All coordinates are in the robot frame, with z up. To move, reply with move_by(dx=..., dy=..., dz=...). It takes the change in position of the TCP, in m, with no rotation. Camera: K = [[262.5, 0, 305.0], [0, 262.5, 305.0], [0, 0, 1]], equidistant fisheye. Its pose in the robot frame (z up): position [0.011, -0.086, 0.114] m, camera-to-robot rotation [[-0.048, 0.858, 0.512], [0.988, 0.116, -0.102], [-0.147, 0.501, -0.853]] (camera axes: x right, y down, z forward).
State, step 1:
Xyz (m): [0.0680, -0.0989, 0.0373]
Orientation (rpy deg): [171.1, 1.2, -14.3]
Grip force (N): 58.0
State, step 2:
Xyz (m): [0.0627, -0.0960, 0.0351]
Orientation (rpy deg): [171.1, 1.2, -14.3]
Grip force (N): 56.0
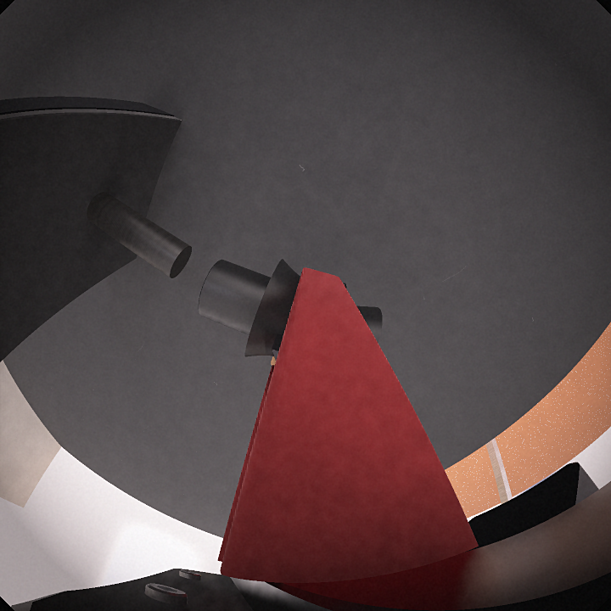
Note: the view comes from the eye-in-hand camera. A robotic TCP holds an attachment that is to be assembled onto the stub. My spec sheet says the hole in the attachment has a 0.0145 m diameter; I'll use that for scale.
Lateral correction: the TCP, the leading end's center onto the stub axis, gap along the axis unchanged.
move_by(dx=-0.0013, dy=0.0007, dz=-0.0007)

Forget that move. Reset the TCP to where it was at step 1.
move_by(dx=0.0053, dy=-0.0029, dz=0.0022)
